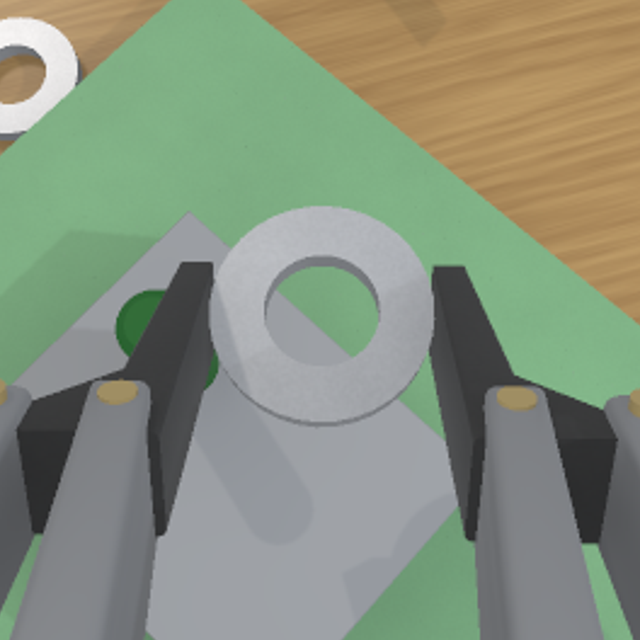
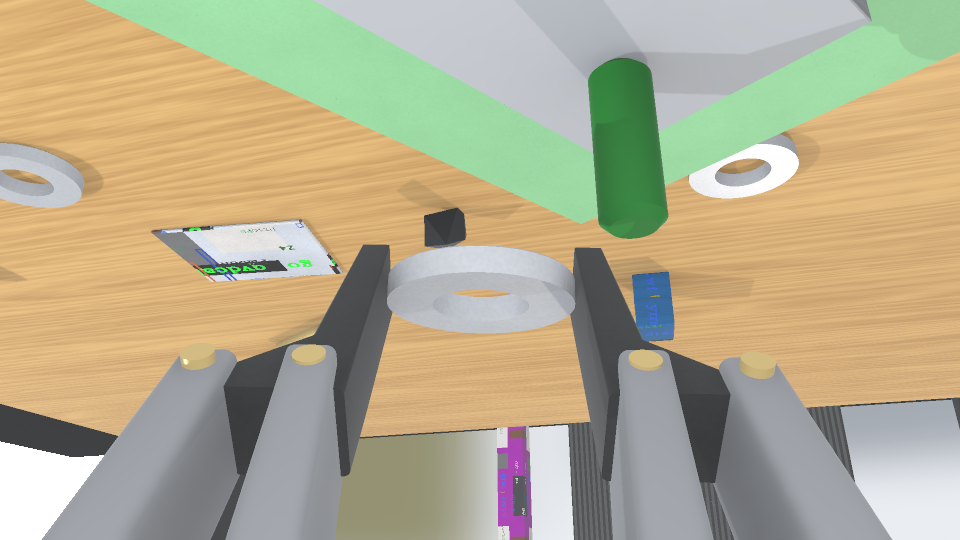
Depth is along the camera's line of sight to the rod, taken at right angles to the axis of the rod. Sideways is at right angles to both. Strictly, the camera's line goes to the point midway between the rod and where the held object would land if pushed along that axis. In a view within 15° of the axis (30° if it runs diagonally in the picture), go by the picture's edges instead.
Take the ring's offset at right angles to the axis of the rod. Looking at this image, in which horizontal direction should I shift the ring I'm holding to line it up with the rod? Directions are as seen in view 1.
To the left.

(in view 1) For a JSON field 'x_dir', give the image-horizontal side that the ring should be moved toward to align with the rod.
left

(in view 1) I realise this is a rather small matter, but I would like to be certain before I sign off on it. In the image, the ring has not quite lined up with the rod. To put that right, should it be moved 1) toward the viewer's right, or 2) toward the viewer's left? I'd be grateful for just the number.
2

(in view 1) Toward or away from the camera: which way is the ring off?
Toward the camera

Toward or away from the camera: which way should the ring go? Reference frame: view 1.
Away from the camera

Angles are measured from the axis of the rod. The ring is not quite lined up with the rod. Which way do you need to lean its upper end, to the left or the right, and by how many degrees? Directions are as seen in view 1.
To the left, 2.1°

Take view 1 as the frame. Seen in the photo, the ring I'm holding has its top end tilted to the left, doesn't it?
No

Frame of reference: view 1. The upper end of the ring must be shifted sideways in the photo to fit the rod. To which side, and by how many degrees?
Left, 2.1°
